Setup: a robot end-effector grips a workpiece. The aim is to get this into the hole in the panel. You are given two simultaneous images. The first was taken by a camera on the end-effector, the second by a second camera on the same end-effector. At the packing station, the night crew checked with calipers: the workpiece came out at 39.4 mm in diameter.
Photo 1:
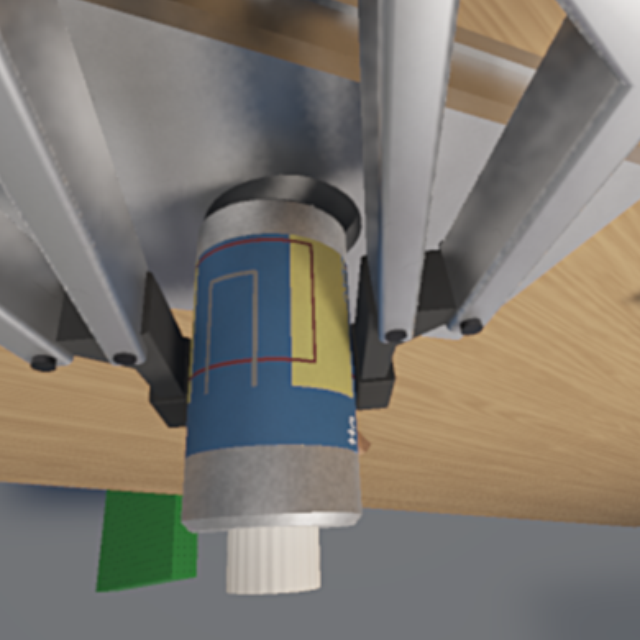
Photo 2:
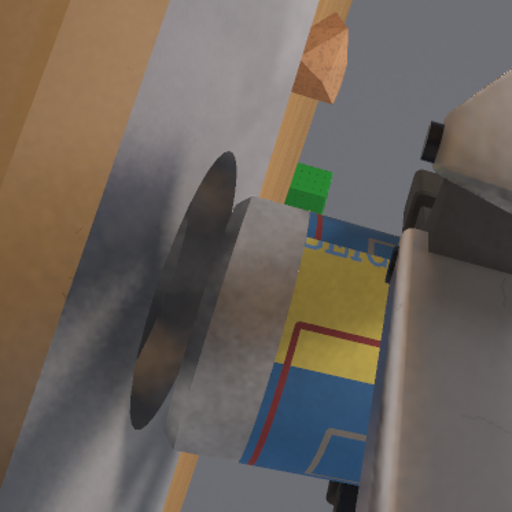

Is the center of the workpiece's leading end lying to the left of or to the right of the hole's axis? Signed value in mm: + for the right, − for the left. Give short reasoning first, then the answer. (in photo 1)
Leading end at [272, 236], hole at [284, 231]
Gap along the axis ≈ 3.2 mm
Pushed straight in, it lands at [272, 227]
Its miss has a component of 11.6 px to the left
Scale that way ≈ 3.64 px/mm
Offset = 11.6 / 3.64 = 3.2 mm
=> -3.2
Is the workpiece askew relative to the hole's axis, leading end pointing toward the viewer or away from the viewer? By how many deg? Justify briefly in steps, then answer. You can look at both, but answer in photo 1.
If it were straight, the workpiece would be seen about 53° from end-on
It's seen about 59° from end-on
Its rear end leans 59 - 53 = 6° away from the viewer, so its leading end points toward the viewer
=> 6 deg toward
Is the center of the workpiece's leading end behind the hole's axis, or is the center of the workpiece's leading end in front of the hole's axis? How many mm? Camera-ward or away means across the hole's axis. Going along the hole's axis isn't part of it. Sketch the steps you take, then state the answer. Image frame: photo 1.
Photo 1: leading end at [272, 236], hole at [284, 231]
Photo 2: leading end at [203, 313], hole at [191, 284]
Let g be the gap along the axis, d the offset away from photo 1's camera, and s the offset to the right in photo 1
s ≈ -3.2 mm
In photo 1 it looks 1.3 mm out along the axis: 0.79 g + 0.61 d + 0.01 s = 1.3
In photo 2 it looks 3.0 mm out along the axis: 0.98 g + 0.16 d - 0.07 s = 3.0
Solving: g = 3.1 mm, d = -1.9 mm
=> 1.9 mm in front
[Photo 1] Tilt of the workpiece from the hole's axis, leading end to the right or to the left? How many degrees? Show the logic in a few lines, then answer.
Leading end at [272, 236]
50 mm back along its center line: [273, 419]
If it were straight, that would be at [279, 413]
The difference has a component of 7.0 px to the left
At about 4.33 px/mm, that's 7.0 / 4.33 = 1.6 mm
Its rear end leans asin(1.6 / 50) = 2° that way, so its leading end points to the right
=> 2 deg right
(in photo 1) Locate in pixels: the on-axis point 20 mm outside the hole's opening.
[287, 292]
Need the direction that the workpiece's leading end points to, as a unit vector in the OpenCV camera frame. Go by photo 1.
[-0.04, -0.93, 0.37]
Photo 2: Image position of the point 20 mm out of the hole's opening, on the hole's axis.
[314, 316]
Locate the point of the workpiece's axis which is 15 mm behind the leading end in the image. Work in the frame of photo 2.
[297, 335]
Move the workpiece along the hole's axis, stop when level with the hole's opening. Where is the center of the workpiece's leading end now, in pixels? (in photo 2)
[182, 307]
